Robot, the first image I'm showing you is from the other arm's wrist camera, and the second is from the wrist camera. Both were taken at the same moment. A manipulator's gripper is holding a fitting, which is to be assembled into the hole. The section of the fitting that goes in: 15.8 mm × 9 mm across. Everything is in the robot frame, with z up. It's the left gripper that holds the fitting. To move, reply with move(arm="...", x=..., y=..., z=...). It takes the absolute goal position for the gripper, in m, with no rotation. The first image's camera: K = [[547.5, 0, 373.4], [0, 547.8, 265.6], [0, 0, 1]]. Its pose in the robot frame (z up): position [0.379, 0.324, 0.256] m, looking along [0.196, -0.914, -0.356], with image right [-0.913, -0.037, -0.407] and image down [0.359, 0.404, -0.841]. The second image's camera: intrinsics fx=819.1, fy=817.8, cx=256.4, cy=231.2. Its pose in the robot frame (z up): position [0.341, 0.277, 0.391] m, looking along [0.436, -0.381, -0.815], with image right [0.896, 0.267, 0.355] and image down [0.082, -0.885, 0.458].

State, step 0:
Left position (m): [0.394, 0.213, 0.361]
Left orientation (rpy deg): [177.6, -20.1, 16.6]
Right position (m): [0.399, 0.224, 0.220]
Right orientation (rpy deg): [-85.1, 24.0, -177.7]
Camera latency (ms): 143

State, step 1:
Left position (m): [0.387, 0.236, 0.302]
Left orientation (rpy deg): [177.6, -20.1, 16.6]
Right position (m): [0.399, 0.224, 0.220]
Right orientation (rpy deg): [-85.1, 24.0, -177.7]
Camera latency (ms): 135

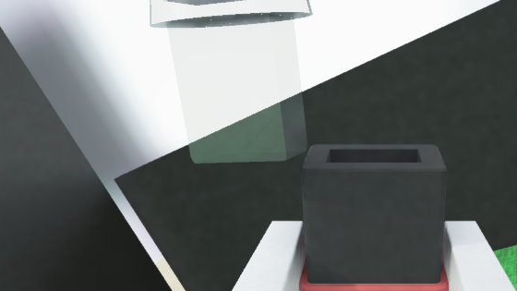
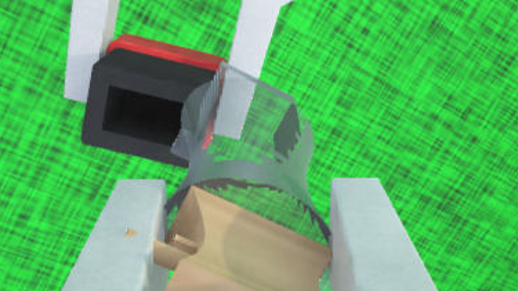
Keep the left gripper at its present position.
move(arm="left", x=0.387, y=0.236, z=0.302)
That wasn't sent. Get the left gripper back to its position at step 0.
move(arm="left", x=0.394, y=0.213, z=0.361)
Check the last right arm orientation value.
[-85.1, 24.0, -177.7]
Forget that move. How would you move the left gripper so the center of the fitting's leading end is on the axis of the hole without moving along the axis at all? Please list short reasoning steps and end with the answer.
Now at [0.387, 0.236, 0.302]
Move by [-0.018, -0.010, -0.007]
x: 0.387 - 0.018 = 0.369
y: 0.236 - 0.010 = 0.226
z: 0.302 - 0.007 = 0.295
So: move(arm="left", x=0.369, y=0.226, z=0.295)
